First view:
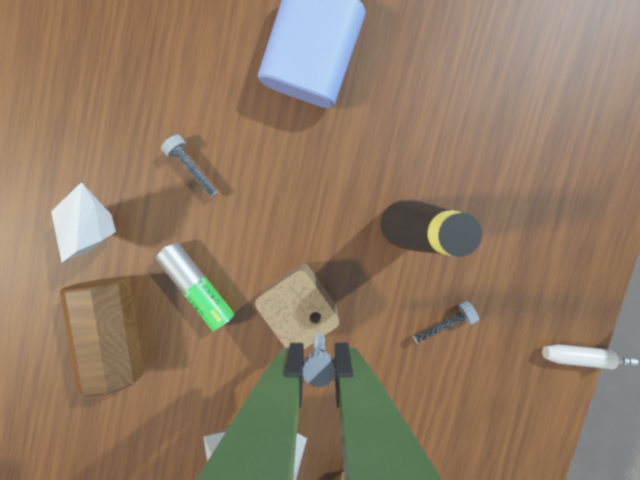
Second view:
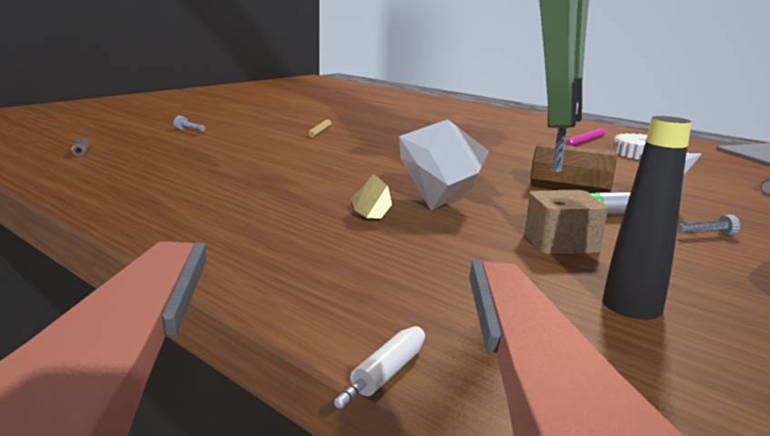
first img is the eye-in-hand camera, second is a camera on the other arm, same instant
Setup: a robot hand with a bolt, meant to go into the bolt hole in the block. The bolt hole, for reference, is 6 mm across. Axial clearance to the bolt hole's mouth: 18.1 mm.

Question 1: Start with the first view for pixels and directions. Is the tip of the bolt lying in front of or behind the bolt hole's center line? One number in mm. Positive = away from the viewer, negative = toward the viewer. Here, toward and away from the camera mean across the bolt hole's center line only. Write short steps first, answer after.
The first view: tip at [319, 338], bolt hole at [315, 317]
The second view: tip at [556, 170], bolt hole at [559, 203]
Let g be the gap along the axis, d the offset away from the first view's camera, and s the offset to the right in the first view
s ≈ 1.7 mm
In the first view it looks 8.9 mm out along the axis: 0.28 g + 0.96 d - 0.02 s = 8.9
In the second view it looks 16.9 mm out along the axis: 0.95 g + 0.05 d - 0.31 s = 16.9
Solving: g = 18.1 mm, d = 4.0 mm
=> 4.0
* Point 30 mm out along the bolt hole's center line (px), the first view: [315, 338]
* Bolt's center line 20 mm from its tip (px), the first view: [319, 355]
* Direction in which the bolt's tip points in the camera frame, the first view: [0.00, -0.10, 1.00]
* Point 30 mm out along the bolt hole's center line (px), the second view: [568, 148]
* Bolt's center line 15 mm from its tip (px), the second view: [560, 142]
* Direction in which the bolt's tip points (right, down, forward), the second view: [-0.04, 0.93, 0.36]
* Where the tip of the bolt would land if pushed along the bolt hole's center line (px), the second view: [551, 202]
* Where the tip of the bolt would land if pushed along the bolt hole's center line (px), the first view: [319, 325]
